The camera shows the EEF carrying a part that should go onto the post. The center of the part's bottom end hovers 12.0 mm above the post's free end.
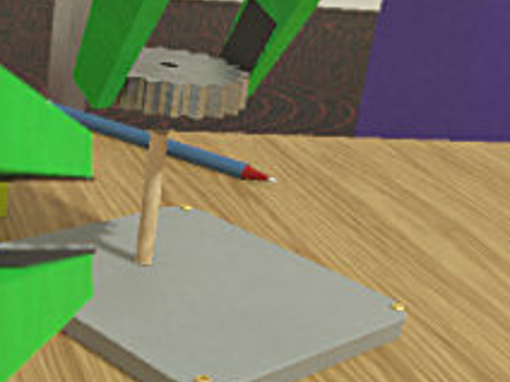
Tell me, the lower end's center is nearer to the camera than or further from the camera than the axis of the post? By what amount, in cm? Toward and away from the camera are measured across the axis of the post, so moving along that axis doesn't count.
Hard to tell from this view: somewhere between 0.70 cm nearer and 0.50 cm further. A closer look or another angle would help.

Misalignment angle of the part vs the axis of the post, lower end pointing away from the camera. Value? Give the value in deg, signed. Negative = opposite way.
0

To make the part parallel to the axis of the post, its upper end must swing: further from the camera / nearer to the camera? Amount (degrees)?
0°

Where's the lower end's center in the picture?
(164, 95)

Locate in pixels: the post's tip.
(160, 131)

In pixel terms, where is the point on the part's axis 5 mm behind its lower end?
(166, 80)

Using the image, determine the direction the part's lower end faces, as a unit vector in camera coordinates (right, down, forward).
[-0.11, 0.93, 0.34]

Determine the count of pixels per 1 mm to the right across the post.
3.1

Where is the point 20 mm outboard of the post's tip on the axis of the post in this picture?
(167, 71)

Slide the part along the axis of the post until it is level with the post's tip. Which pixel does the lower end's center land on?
(160, 131)

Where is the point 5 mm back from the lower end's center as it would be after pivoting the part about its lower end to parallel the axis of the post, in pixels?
(166, 80)
